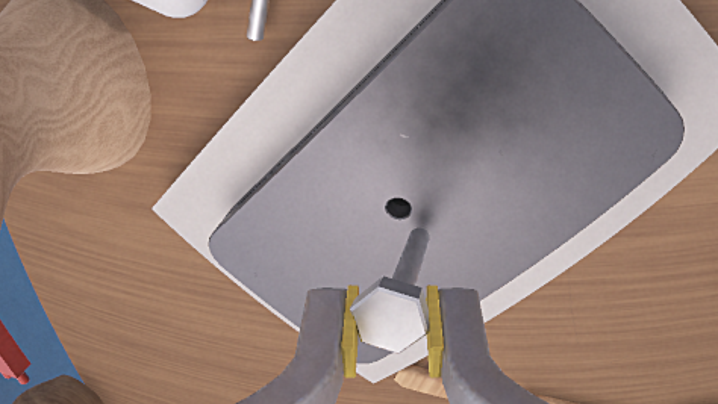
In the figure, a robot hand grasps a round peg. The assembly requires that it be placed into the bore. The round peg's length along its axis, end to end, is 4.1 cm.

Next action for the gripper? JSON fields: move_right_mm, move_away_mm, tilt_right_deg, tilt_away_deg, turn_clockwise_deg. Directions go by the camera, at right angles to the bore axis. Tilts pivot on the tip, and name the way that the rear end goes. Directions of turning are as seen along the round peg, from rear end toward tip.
{"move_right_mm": -6.4, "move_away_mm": -4.3, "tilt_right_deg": 3, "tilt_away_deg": 15, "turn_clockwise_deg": 0}
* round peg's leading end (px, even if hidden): x=419, y=236
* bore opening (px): x=398, y=208
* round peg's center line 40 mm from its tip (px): x=389, y=319
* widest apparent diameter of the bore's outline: 25 px
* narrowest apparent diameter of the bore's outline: 20 px
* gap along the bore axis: 3 mm
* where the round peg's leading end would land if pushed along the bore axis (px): x=421, y=228
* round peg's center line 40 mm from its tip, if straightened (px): x=392, y=363
